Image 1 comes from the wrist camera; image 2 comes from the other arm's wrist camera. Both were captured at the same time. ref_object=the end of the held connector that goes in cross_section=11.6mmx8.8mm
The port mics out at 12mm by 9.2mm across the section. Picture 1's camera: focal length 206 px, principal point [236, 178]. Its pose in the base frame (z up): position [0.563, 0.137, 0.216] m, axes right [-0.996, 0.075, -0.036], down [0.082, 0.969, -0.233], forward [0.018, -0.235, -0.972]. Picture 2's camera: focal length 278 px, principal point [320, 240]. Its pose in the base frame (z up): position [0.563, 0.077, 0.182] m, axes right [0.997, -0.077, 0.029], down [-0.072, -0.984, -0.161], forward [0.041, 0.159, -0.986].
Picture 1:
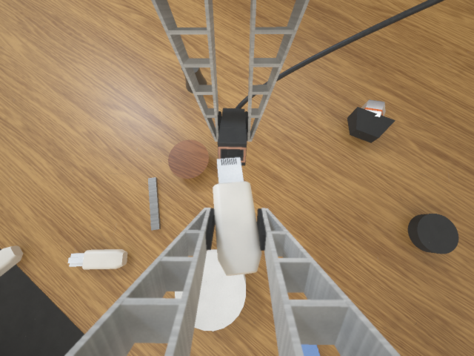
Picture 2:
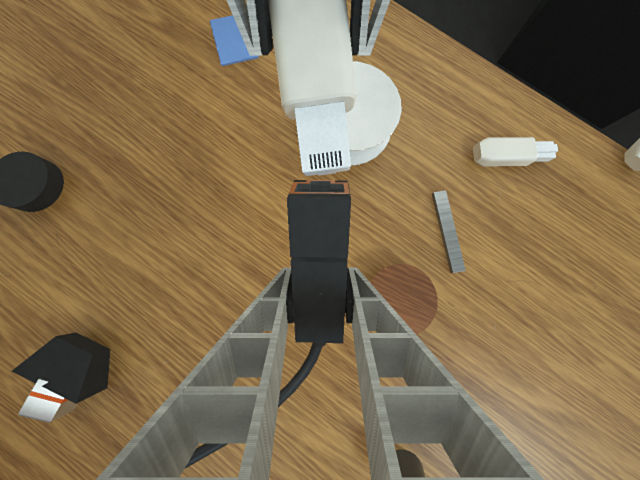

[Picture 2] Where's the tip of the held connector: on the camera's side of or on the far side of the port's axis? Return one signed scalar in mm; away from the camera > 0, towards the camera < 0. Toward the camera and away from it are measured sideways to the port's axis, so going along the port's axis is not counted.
1.9
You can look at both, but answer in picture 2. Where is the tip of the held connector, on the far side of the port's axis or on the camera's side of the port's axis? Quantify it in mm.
Far side, 1.9 mm
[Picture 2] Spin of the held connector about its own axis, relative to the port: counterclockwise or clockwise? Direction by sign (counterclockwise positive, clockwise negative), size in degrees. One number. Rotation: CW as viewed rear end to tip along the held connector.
1
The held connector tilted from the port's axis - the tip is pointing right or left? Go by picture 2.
Right
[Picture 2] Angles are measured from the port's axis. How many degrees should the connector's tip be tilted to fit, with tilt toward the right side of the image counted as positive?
-7°
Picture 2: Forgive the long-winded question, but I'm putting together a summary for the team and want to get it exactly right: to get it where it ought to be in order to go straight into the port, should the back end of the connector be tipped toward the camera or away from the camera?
Toward
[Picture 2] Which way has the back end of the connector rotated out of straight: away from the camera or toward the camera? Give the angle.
Away from the camera, 22°
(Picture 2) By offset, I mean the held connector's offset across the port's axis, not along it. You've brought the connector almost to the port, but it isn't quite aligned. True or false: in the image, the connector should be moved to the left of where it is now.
True
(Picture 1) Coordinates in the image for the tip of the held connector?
[228, 161]
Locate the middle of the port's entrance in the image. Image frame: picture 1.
[232, 154]
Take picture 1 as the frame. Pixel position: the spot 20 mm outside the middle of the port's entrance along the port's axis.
[230, 179]
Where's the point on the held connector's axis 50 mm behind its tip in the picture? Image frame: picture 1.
[240, 267]
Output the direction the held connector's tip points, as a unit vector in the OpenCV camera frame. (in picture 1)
[-0.12, -0.87, 0.48]
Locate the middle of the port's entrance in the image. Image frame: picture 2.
[319, 187]
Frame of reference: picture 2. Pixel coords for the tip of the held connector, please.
[327, 171]
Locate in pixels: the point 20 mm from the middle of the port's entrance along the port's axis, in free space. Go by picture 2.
[319, 97]
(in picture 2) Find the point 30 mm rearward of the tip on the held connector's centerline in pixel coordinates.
[312, 43]
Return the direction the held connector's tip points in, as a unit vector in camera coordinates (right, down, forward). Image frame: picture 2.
[0.12, 0.99, 0.10]
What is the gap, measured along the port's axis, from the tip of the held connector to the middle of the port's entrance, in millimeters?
3.5 mm
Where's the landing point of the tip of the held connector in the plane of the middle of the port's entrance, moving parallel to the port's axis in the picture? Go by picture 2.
[326, 185]
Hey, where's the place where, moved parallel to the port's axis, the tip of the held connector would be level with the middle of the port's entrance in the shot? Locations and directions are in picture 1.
[228, 157]
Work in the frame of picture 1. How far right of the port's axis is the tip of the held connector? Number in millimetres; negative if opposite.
-1.6
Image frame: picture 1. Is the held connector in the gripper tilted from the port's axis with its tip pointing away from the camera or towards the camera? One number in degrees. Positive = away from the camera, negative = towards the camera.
-22
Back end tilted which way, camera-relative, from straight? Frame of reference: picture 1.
Away from the camera.
